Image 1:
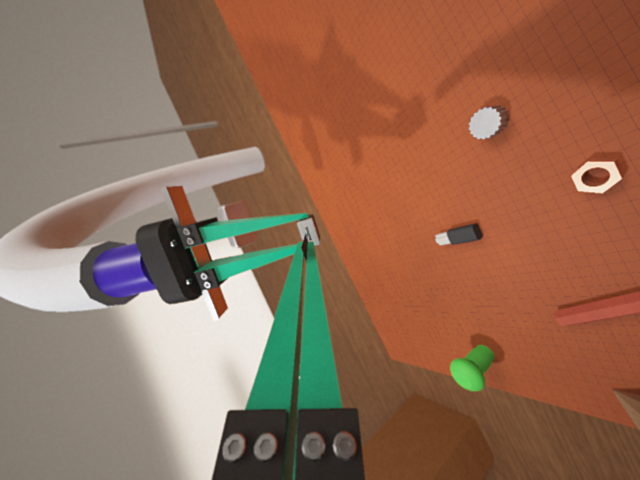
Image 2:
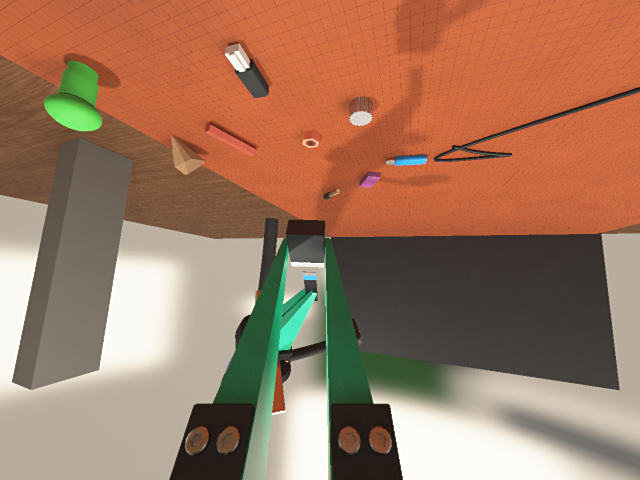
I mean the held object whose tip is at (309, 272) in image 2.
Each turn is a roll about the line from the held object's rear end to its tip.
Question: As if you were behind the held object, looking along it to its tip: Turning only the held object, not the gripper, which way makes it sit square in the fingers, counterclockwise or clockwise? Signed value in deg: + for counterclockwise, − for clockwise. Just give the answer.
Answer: -16

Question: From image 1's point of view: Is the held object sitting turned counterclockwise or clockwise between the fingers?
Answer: Counterclockwise

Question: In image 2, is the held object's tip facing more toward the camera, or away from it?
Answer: Toward

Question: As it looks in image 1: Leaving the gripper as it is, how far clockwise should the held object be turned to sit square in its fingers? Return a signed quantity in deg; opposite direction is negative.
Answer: 16

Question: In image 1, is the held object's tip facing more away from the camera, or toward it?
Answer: Away

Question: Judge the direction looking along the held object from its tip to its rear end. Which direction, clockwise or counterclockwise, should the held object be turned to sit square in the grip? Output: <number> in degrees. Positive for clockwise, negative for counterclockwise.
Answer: -16
